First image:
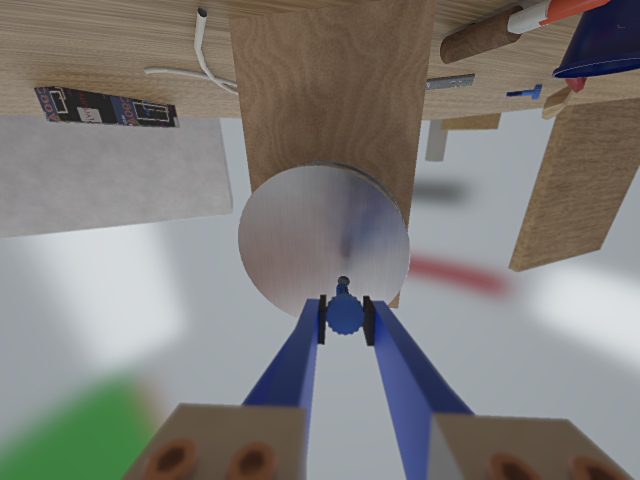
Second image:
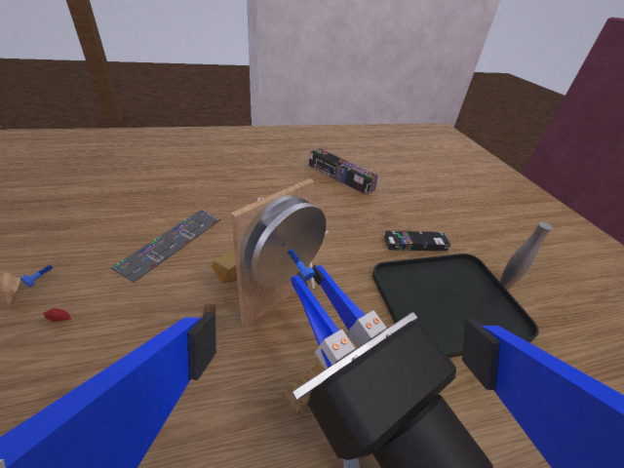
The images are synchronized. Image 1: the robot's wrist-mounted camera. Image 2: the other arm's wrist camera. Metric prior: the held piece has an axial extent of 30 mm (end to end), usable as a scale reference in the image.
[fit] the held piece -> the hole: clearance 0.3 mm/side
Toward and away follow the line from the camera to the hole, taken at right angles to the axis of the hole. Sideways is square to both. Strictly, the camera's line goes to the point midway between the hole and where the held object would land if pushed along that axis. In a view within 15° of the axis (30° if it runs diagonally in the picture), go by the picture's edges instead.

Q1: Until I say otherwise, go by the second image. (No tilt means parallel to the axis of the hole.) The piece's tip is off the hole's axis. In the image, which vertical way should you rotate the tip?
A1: Down

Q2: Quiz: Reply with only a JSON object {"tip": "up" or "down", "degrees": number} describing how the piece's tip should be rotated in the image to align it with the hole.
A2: {"tip": "down", "degrees": 17}

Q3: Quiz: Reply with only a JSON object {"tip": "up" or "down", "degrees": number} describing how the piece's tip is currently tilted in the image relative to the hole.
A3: {"tip": "up", "degrees": 17}

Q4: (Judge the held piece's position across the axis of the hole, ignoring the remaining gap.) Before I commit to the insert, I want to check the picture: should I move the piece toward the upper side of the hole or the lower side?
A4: Move it toward the upper side in the picture.

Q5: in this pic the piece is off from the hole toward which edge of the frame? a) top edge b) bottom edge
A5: b

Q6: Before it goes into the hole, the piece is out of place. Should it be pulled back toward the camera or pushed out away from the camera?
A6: Pulled back

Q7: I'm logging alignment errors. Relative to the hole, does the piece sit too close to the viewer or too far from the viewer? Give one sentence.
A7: It sits too far from the viewer.
